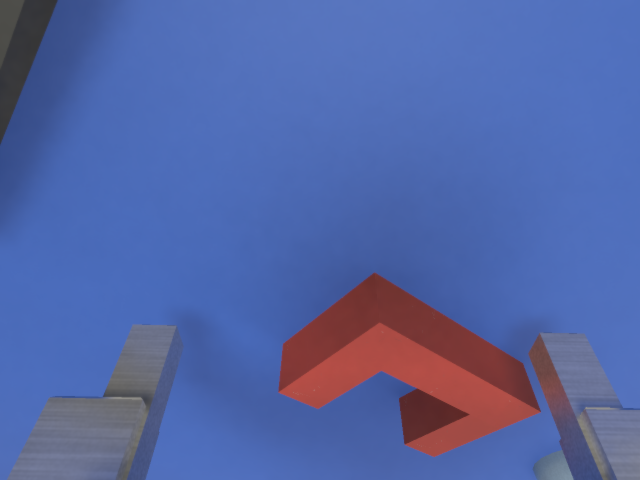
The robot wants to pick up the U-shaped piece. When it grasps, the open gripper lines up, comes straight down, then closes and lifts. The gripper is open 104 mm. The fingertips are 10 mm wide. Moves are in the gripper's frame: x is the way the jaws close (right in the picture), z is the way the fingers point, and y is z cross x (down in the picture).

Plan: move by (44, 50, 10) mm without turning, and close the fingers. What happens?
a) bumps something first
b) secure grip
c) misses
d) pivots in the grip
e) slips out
b
